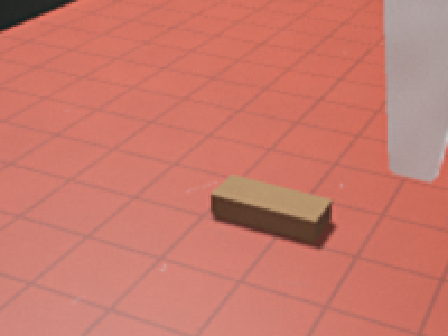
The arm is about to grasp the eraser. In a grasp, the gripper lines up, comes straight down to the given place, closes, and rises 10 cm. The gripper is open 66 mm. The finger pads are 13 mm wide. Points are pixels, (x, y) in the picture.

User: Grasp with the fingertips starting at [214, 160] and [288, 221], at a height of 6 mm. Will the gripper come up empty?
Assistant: Yes
